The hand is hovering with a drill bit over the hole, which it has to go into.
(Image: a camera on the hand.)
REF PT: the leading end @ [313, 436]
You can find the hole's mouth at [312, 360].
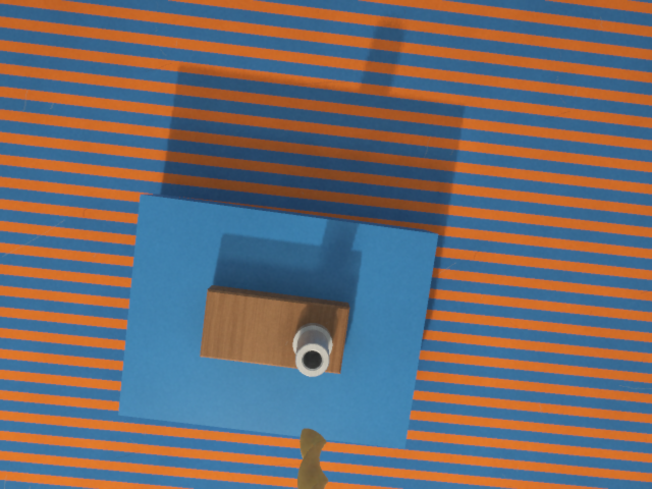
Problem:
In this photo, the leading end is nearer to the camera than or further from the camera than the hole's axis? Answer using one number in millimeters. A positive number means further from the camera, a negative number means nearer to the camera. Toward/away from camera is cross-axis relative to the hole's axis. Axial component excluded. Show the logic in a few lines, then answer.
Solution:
Leading end at [313, 436], hole at [312, 360]
Gap along the axis ≈ 78.8 mm
Pushed straight in, it lands at [313, 351]
Its miss has a component of 8.9 px nearer to the camera
Scale that way ≈ 2.21 px/mm
Offset = 8.9 / 2.21 = 4.0 mm
Answer: -4.0

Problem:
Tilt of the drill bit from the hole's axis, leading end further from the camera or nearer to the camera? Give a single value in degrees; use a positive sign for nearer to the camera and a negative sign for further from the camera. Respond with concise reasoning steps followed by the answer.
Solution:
If it were straight, the drill bit would be seen about 26° from end-on
It's seen about 27° from end-on
Its back end leans 27 - 26 = 1° further from the camera, so its leading end points nearer to the camera
Answer: 1
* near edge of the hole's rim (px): [312, 350]
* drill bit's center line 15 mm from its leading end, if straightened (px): [313, 464]
